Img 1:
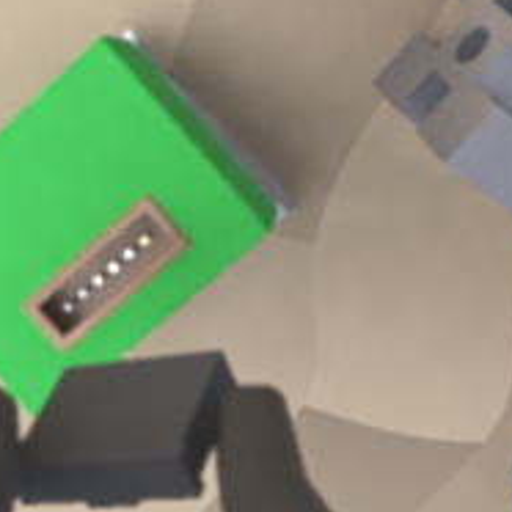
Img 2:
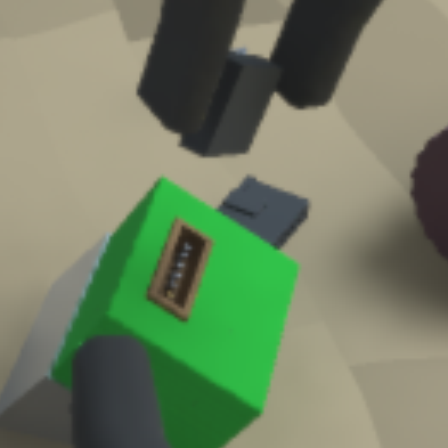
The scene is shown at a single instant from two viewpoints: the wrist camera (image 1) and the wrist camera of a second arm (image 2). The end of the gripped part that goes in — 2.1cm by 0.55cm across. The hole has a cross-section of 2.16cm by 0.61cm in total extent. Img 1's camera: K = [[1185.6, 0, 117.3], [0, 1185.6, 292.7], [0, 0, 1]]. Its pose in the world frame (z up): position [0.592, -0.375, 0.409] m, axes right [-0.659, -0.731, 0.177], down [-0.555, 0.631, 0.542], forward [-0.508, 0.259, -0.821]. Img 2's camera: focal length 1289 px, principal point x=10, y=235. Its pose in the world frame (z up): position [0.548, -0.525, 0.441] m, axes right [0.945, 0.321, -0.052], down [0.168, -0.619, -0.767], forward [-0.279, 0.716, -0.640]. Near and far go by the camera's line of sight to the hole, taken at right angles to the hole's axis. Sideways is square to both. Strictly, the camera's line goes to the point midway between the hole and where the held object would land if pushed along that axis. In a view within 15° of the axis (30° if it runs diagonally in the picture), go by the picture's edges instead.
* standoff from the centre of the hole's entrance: 31.5 mm
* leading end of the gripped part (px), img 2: x=213, y=150
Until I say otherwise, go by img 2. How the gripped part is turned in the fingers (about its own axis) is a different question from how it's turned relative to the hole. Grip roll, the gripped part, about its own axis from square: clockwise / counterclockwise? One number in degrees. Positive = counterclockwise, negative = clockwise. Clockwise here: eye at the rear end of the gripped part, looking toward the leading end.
25
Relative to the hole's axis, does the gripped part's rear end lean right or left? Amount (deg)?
left, 18 degrees
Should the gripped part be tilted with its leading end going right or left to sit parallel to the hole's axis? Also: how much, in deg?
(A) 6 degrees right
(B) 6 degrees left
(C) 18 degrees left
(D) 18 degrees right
C
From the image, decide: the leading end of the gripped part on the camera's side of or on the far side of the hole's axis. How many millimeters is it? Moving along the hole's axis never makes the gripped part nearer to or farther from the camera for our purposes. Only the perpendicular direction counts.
camera's side, 7.7 mm
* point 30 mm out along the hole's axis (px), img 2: x=268, y=175
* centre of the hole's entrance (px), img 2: x=183, y=265
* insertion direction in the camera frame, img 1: [0.18, -0.19, 0.97]
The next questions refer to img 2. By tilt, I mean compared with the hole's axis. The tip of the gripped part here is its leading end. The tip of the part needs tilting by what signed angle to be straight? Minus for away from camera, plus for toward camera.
-24°
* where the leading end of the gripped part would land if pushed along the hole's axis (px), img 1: x=184, y=317
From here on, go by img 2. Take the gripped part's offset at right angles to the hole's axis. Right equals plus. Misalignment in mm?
-10.4 mm
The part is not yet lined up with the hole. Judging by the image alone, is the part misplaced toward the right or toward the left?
Toward the left
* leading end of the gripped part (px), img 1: x=150, y=374
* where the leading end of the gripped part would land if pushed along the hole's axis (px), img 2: x=127, y=249
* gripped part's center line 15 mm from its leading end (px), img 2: x=246, y=73
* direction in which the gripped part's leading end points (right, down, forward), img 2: [-0.34, 0.89, 0.30]
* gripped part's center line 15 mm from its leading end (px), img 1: x=104, y=466
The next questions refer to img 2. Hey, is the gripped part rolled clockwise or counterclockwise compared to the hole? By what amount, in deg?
clockwise, 25 degrees
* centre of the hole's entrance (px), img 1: x=103, y=275
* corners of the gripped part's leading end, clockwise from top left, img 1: x=65, y=364, x=222, y=347, x=240, y=384, x=84, y=398
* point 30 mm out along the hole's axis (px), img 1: x=55, y=320
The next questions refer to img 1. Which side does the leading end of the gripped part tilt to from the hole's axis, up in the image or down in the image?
up
